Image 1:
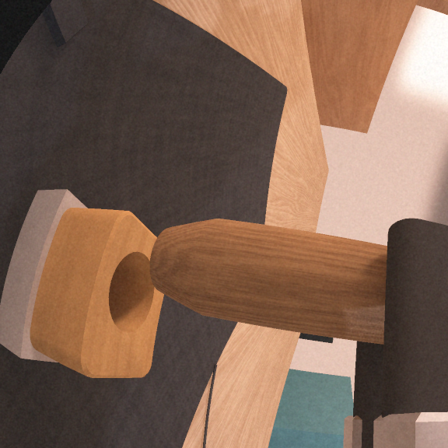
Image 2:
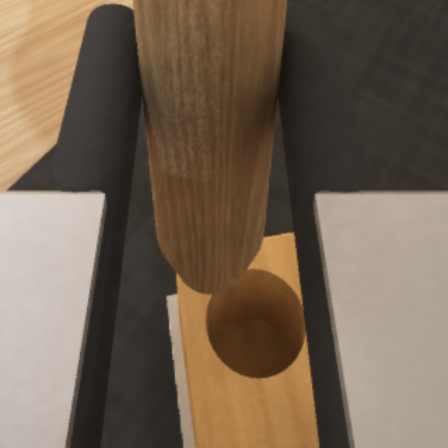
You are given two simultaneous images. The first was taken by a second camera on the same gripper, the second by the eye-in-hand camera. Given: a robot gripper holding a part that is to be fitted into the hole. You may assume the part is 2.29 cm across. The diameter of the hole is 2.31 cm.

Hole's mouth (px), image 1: (133, 292)
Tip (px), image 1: (167, 259)
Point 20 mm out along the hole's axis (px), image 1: (187, 304)
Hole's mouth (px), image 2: (255, 320)
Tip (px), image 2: (210, 257)
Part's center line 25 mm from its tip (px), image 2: (210, 194)
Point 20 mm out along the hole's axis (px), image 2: (259, 278)
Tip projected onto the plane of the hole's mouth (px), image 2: (210, 289)
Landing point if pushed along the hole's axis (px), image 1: (125, 253)

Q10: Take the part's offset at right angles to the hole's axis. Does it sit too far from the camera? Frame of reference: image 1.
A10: No.

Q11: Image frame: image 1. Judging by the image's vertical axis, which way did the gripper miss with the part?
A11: Up

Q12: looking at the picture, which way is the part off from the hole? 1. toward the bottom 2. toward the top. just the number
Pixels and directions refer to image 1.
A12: 2

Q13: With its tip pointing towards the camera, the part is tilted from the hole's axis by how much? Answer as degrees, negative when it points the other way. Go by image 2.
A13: 0

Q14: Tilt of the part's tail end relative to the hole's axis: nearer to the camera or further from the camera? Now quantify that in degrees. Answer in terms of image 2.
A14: 0°

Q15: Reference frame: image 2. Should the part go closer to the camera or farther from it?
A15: Closer

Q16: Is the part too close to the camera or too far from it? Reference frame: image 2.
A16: Too far
